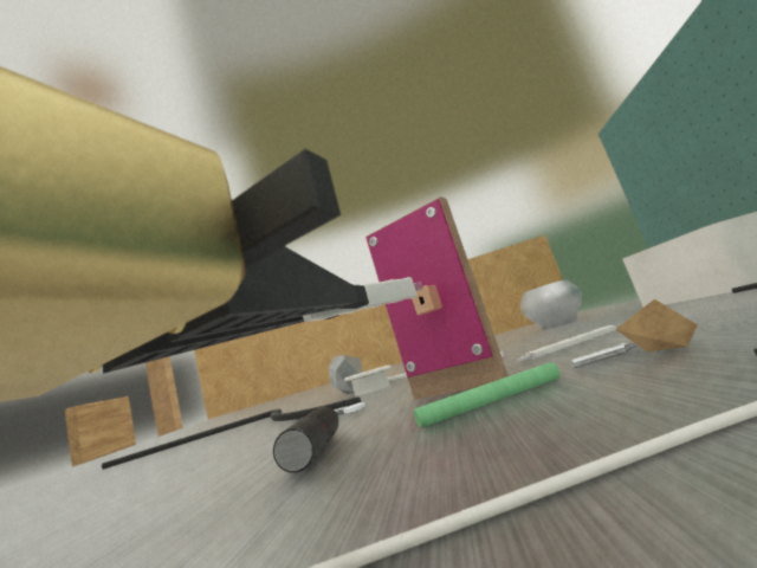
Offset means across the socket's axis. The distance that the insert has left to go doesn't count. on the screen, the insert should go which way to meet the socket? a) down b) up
a
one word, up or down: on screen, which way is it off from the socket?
up
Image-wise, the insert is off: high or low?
High
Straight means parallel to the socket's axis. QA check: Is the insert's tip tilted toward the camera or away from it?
The tip is tilted 3.7° toward the camera.
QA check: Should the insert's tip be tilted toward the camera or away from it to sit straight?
The tip should be tilted 3.7° away from the camera.
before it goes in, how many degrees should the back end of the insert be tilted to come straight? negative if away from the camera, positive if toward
+3.7°
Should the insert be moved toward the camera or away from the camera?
away from the camera
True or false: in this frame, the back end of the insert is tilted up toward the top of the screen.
False
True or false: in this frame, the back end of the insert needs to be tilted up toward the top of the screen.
True
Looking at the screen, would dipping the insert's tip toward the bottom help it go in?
Yes
